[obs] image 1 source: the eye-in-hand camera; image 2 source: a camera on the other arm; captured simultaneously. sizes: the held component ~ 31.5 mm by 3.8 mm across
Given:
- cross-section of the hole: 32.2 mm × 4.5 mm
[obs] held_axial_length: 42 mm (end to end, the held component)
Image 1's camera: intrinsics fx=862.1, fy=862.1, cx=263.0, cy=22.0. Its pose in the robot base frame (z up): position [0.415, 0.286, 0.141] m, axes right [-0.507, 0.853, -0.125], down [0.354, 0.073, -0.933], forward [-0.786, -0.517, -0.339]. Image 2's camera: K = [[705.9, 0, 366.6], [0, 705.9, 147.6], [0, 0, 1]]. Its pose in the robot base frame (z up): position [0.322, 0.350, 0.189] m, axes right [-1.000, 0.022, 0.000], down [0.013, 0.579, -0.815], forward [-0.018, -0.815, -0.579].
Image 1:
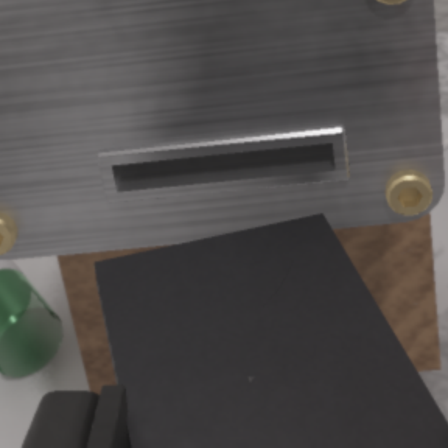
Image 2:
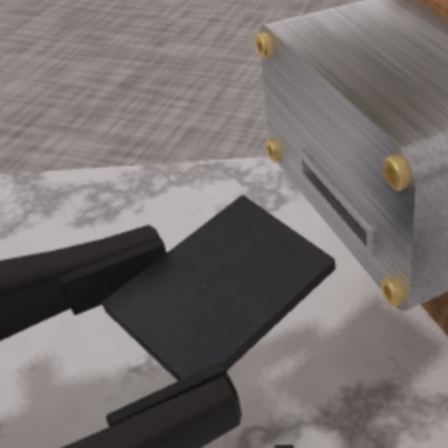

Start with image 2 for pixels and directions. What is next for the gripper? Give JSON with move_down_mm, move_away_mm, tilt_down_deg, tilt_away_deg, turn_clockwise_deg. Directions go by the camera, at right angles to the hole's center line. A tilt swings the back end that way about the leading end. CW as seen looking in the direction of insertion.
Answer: {"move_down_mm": -2.9, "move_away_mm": -4.7, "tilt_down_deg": -18, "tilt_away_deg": 8, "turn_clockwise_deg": -6}
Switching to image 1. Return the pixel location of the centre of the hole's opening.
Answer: [223, 167]
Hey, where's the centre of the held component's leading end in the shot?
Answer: [212, 246]
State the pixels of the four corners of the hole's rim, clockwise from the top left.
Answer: [111, 165], [332, 142], [335, 170], [117, 192]
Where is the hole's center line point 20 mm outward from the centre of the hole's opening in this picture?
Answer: [212, 249]
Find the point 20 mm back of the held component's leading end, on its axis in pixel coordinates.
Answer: [256, 357]
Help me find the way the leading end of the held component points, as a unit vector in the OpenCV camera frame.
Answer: [-0.30, -0.41, 0.86]
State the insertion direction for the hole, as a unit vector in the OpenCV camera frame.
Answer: [0.02, -0.34, 0.94]
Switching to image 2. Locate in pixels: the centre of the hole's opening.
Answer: [332, 200]
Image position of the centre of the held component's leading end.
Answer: [288, 229]
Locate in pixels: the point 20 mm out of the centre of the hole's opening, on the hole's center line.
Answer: [255, 228]
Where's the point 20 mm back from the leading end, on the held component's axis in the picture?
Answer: [225, 283]
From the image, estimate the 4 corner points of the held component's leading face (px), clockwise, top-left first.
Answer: [242, 193], [335, 258], [336, 268], [245, 203]
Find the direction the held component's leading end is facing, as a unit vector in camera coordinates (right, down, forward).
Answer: [0.65, -0.54, 0.53]
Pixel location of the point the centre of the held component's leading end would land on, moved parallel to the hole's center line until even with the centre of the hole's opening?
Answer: [330, 213]
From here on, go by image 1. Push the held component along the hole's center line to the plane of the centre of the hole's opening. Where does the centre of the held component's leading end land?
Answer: [218, 200]
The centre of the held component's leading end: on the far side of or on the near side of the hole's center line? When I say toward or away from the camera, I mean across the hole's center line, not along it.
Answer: Far side
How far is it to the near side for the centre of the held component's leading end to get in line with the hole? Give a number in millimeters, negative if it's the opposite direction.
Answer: 5.5
